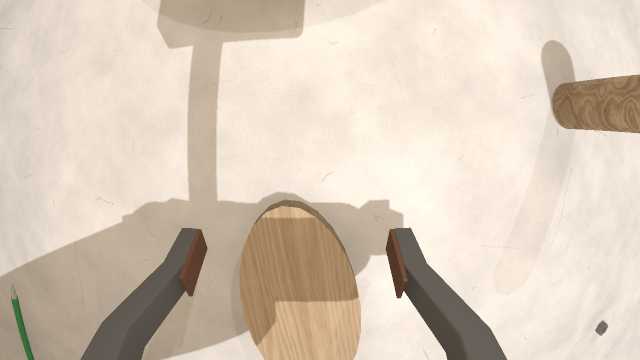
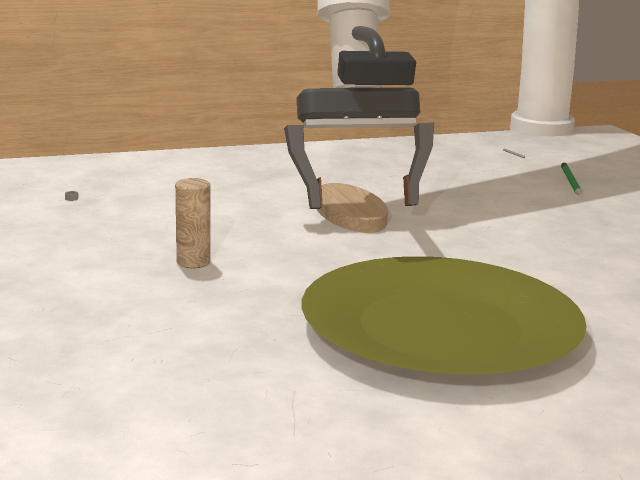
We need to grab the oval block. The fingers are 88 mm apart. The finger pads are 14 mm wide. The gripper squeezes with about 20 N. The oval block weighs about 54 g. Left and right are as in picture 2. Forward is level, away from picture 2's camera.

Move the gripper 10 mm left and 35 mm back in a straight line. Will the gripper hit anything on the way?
No.
